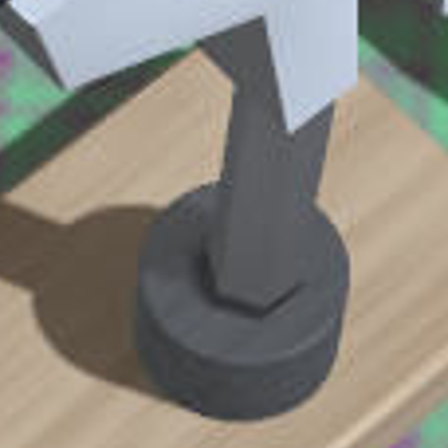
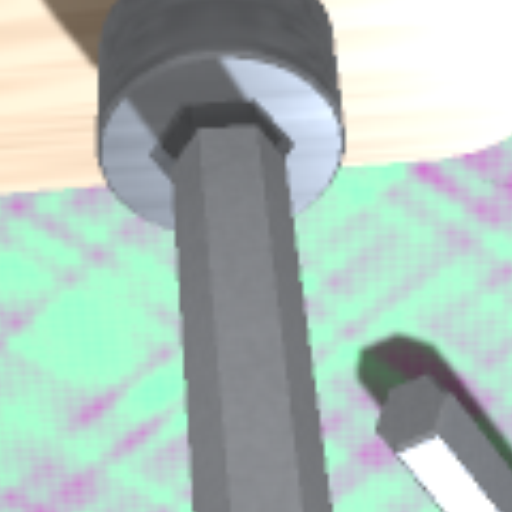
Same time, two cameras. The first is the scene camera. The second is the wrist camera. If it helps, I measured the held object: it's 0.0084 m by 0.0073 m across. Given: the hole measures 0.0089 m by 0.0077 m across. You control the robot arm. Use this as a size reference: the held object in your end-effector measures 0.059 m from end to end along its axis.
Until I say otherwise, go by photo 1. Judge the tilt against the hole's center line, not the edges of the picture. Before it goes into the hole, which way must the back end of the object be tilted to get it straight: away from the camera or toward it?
The back end must be tilted 2° toward the camera.

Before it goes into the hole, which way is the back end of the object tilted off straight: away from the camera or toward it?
The back end is tilted 2° away from the camera.

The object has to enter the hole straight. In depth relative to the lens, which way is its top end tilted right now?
Away from the lens

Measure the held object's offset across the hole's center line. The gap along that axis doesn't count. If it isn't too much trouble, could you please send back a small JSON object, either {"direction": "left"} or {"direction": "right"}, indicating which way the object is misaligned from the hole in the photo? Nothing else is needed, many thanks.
{"direction": "right"}
